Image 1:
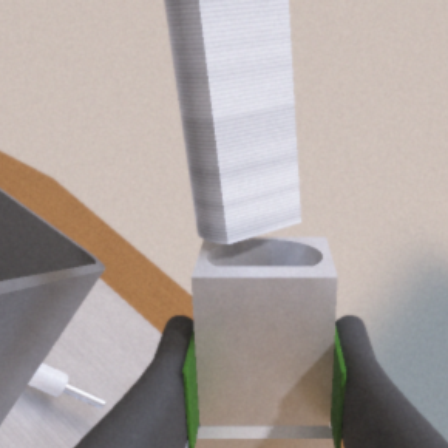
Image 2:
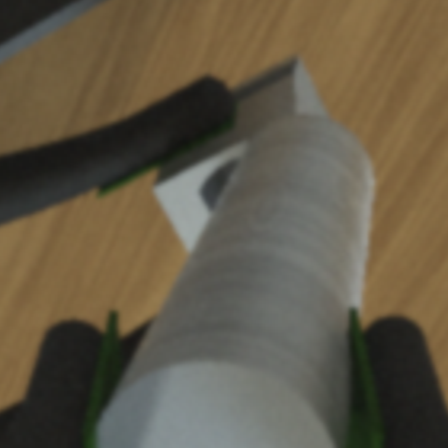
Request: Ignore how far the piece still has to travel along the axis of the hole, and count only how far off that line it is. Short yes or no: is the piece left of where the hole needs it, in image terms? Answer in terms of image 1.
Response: Yes
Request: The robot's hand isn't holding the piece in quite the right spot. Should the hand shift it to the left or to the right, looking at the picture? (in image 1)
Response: It should shift it to the right.
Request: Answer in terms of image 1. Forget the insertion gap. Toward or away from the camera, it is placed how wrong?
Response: Too far away from the camera
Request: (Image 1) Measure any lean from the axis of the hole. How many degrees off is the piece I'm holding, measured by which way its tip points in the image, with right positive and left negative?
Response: 5°
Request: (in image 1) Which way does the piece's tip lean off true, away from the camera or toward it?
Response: Away
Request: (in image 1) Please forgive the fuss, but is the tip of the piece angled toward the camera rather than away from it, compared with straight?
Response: No
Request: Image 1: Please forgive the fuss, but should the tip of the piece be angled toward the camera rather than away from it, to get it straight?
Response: Yes
